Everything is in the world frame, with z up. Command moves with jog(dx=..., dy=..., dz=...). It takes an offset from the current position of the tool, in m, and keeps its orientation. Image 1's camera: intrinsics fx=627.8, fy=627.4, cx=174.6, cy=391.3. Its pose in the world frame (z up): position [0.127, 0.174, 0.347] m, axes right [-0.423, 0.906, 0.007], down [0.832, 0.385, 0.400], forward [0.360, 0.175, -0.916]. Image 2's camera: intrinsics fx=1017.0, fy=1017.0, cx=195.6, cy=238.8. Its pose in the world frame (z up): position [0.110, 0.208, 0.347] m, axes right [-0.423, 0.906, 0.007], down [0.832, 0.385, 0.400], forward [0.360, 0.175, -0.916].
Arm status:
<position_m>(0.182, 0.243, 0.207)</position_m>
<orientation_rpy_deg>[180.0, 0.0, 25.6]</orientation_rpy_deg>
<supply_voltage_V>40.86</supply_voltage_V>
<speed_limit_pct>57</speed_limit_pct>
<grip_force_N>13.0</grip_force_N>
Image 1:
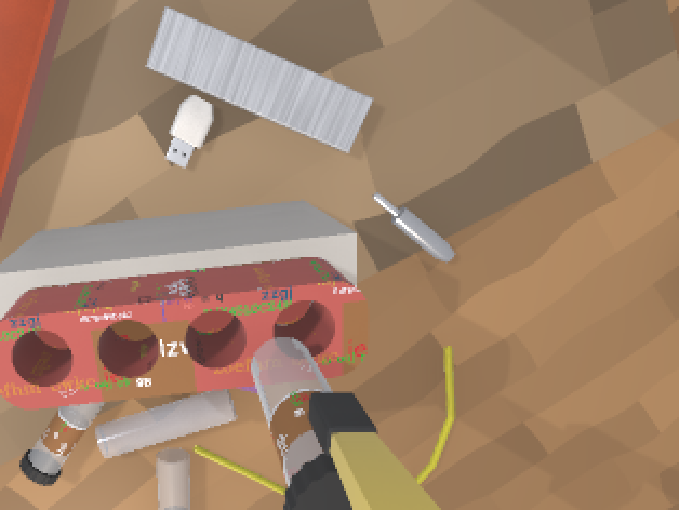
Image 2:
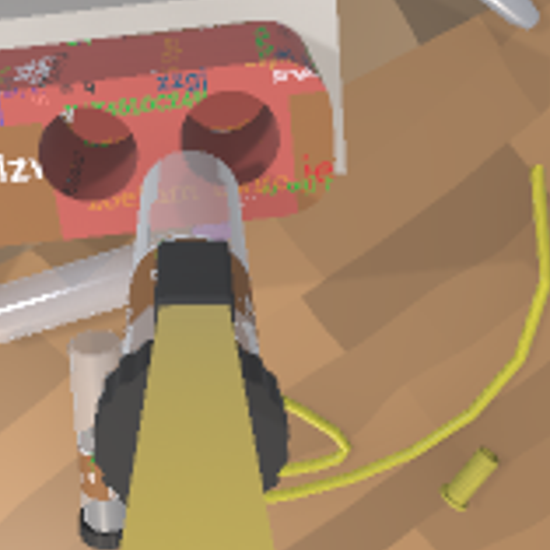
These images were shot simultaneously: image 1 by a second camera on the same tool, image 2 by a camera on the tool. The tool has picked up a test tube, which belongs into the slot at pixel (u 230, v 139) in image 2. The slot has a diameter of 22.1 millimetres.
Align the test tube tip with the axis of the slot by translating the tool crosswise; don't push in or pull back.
jog(dx=-0.013, dy=0.004, dz=0.000)
